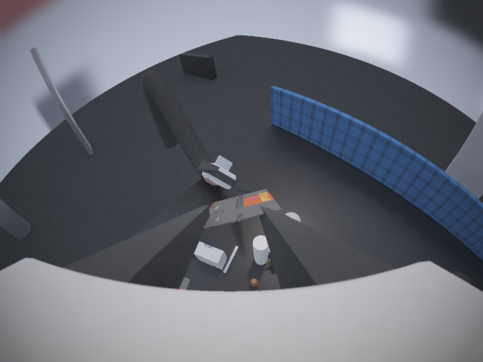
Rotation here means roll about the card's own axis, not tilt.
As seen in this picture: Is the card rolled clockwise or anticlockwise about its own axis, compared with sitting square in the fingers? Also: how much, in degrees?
anticlockwise, 13.9°
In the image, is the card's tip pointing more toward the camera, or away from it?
away
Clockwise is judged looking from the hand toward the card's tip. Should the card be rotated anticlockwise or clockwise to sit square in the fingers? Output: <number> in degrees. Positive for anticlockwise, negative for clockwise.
-13.9
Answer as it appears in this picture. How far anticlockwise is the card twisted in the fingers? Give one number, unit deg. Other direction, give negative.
13.9
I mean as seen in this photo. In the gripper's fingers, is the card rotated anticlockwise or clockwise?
anticlockwise
